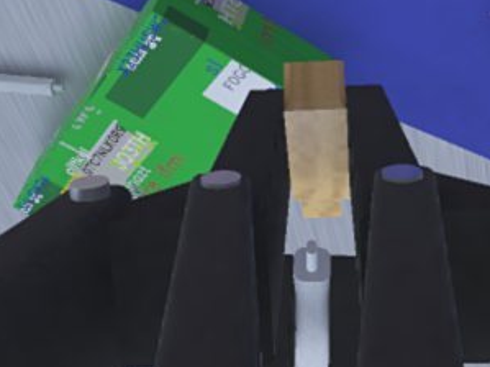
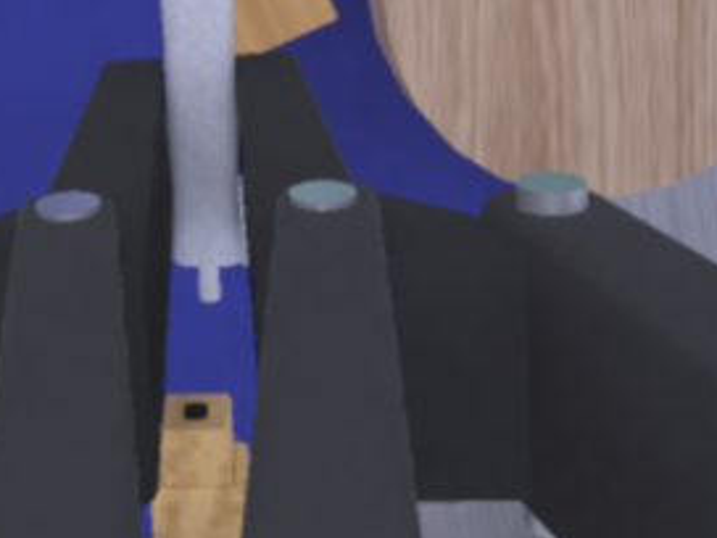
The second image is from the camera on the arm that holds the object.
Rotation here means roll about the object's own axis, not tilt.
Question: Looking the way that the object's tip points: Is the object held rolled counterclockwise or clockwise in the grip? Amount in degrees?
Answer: 0°
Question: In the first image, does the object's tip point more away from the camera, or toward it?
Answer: Toward
